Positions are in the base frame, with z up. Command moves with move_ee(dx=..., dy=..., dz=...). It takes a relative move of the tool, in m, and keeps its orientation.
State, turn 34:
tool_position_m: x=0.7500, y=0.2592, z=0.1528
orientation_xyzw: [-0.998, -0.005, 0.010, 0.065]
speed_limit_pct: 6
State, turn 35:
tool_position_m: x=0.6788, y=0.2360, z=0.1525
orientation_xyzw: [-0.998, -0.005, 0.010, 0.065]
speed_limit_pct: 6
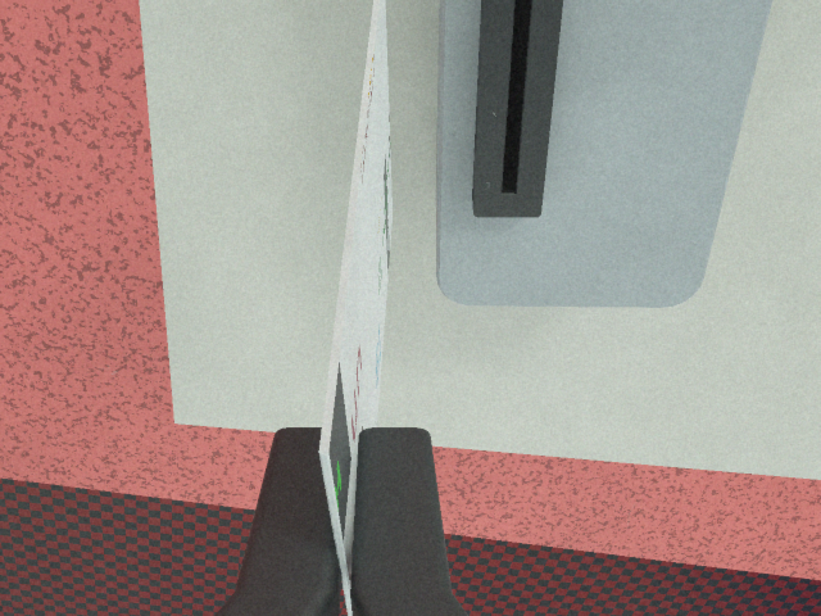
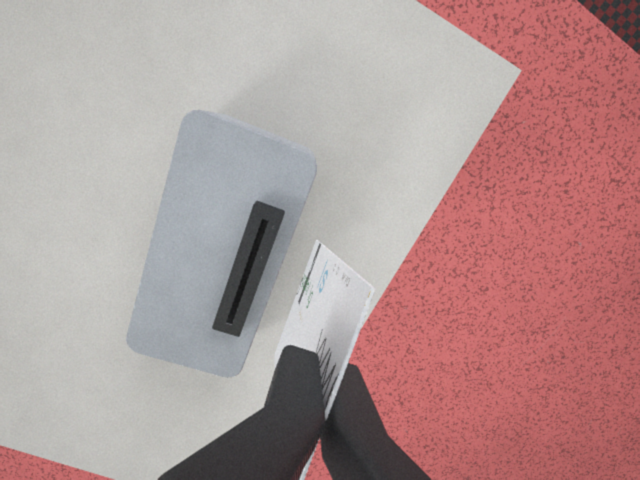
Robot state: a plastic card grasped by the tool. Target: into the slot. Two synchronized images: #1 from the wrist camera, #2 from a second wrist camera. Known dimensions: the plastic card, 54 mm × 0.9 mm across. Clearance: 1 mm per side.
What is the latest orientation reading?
[-0.998, -0.005, 0.010, 0.065]
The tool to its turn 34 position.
move_ee(dx=0.0712, dy=0.0232, dz=0.0003)
